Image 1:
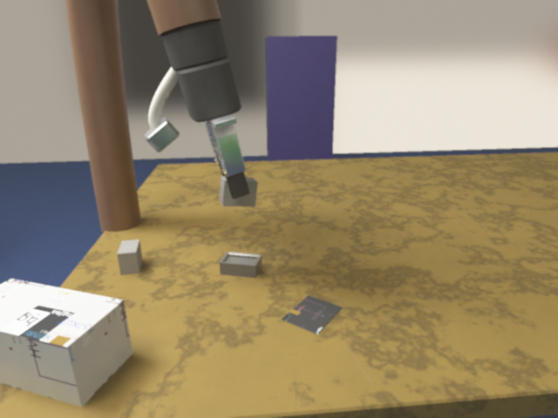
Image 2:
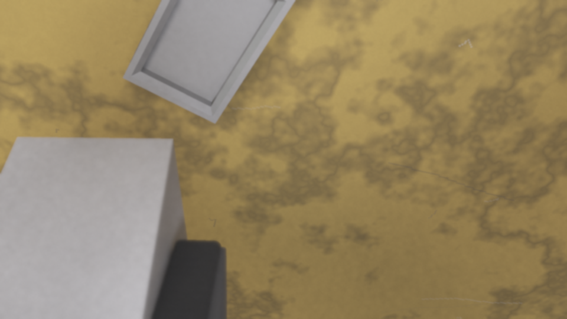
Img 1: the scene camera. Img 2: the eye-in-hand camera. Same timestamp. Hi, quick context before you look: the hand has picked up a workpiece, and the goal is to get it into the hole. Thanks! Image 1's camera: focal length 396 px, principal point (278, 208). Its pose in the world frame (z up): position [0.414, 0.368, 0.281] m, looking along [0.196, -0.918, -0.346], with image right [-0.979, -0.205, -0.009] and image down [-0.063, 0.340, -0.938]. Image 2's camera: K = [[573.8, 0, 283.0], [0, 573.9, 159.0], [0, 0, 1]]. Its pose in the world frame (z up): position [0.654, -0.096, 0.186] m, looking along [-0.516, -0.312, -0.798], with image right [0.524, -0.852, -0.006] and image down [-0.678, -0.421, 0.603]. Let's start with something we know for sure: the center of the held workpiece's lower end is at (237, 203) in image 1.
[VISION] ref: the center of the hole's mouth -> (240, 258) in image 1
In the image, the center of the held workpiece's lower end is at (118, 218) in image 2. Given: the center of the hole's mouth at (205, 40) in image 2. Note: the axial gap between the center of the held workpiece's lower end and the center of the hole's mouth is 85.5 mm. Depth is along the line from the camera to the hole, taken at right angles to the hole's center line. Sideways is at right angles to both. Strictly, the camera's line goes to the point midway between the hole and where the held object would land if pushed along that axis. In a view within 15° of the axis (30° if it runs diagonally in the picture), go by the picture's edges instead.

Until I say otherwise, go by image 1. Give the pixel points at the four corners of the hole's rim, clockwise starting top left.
(229, 253), (258, 255), (253, 264), (223, 261)

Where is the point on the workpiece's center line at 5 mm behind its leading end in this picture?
(237, 200)

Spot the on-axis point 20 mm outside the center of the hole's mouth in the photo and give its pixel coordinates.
(240, 245)

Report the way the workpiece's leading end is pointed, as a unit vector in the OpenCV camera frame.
[-0.12, 0.95, 0.28]

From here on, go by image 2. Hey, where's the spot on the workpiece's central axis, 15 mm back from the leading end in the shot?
(103, 286)

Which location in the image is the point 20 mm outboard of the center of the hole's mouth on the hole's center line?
(197, 70)

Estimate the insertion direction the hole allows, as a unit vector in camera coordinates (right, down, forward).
[0.01, -0.60, 0.80]

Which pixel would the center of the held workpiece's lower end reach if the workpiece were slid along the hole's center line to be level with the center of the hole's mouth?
(183, 30)

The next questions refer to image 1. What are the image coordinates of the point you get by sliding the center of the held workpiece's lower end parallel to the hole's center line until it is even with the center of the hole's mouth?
(239, 260)

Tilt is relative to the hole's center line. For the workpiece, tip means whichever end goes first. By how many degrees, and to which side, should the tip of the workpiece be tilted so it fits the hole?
8° to the right

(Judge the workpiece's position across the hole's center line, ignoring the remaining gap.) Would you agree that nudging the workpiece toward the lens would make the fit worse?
Yes

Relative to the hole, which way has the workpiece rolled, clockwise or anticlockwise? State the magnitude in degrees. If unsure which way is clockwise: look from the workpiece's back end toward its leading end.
Anticlockwise, 30°

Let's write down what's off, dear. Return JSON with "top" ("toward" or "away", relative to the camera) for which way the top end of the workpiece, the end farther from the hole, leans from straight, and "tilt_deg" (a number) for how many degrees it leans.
{"top": "away", "tilt_deg": 3}

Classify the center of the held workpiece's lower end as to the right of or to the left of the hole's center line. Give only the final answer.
Left

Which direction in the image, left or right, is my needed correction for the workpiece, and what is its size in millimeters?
Right, 2 mm
